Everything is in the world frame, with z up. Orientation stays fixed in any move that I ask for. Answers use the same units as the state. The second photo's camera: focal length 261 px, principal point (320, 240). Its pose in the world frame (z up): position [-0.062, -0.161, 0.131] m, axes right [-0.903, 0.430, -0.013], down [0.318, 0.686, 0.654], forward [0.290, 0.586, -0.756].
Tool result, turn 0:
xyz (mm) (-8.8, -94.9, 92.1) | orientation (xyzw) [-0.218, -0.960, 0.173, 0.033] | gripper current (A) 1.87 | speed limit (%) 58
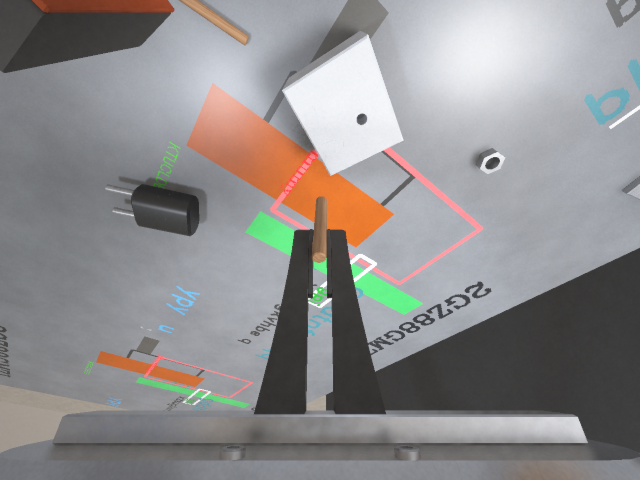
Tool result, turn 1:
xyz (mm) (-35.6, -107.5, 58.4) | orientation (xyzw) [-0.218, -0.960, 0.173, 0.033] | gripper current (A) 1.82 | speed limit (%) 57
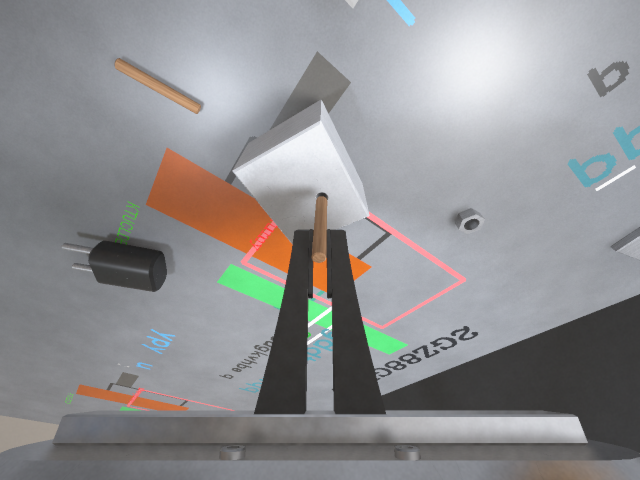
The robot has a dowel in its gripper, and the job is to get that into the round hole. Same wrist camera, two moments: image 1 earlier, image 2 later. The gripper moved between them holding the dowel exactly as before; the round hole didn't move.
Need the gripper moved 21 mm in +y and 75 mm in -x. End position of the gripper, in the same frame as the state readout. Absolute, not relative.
(-110.6, -86.5, 58.4)
